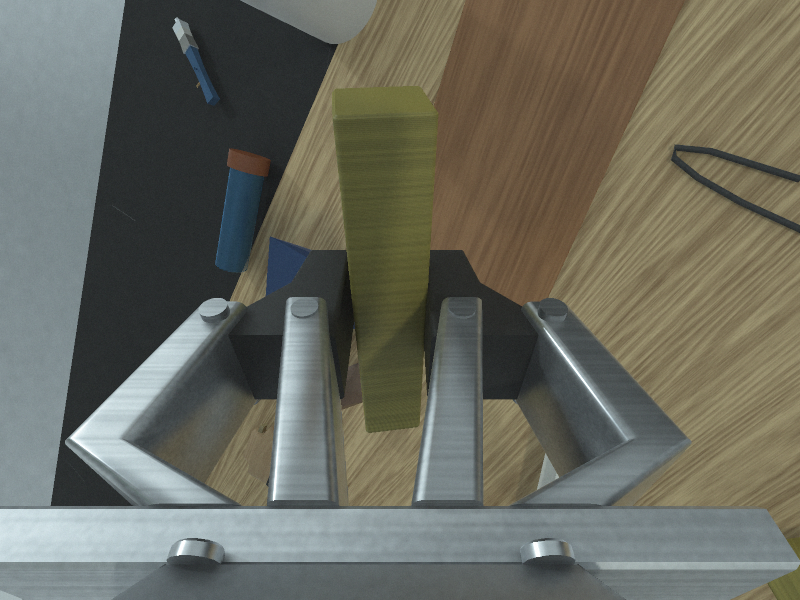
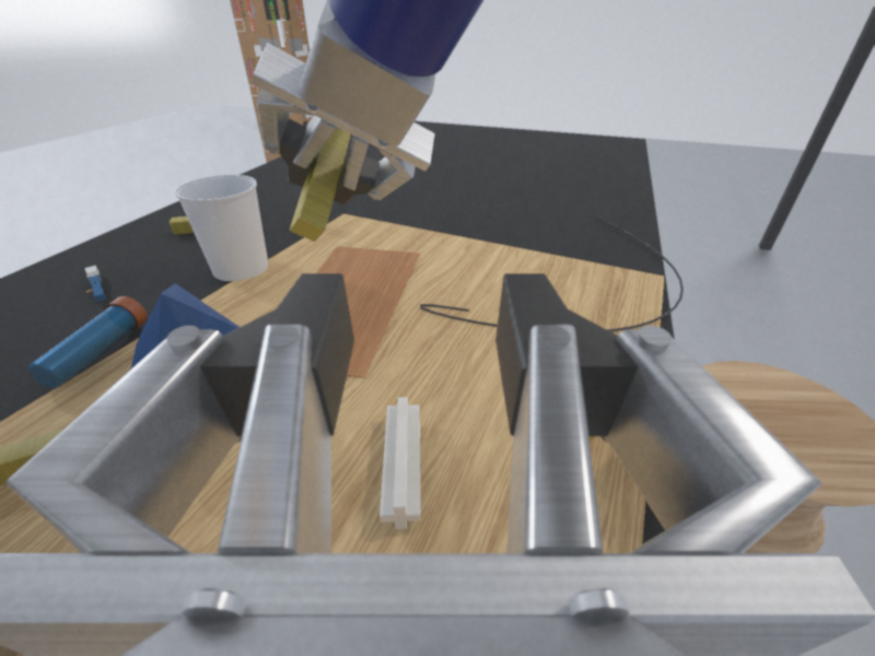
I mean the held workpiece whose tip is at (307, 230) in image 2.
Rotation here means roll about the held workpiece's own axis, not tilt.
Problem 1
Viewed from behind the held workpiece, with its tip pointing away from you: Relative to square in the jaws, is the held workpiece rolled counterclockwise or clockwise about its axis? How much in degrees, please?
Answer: counterclockwise, 8 degrees

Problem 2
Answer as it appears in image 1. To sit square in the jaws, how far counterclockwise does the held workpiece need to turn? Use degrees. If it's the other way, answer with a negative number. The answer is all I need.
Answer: -8
